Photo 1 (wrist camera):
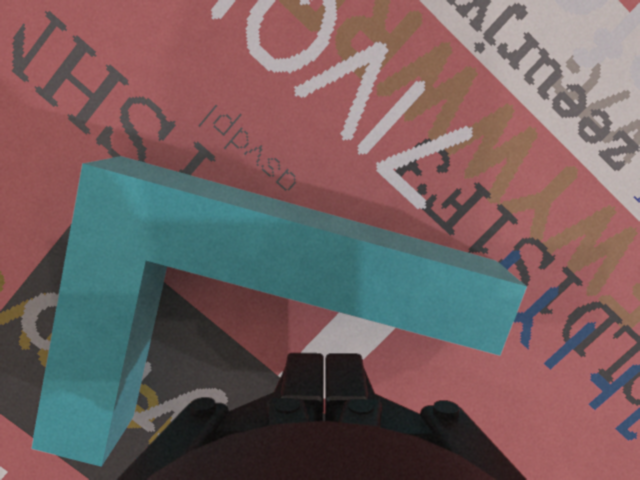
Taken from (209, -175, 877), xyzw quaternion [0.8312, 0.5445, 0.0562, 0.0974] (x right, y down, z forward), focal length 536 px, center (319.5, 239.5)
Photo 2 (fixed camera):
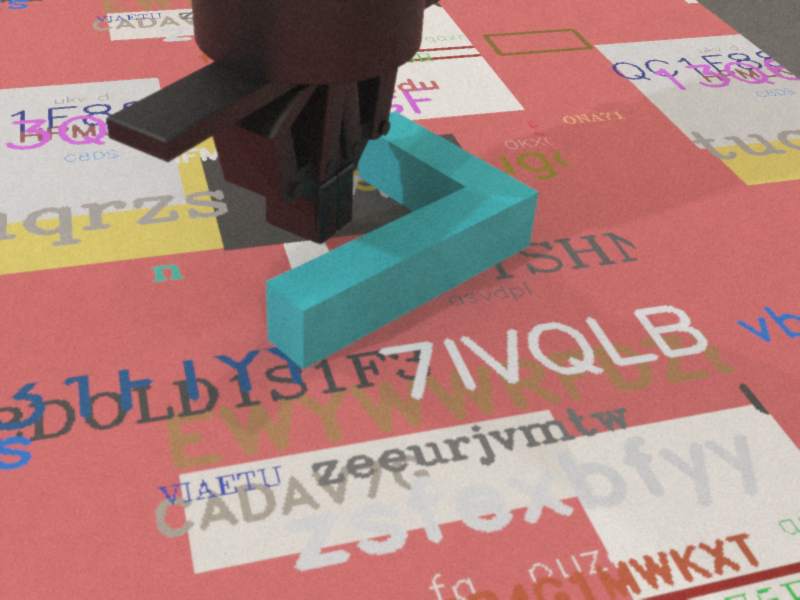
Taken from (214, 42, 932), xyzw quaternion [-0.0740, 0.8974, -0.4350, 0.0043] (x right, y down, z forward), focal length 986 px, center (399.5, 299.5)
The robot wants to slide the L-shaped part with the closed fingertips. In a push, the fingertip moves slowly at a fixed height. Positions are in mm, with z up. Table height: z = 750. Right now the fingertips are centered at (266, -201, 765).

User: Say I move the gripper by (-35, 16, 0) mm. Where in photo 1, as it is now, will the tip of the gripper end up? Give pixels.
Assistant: (326, 228)

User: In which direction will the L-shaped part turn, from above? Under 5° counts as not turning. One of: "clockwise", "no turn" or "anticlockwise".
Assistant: anticlockwise
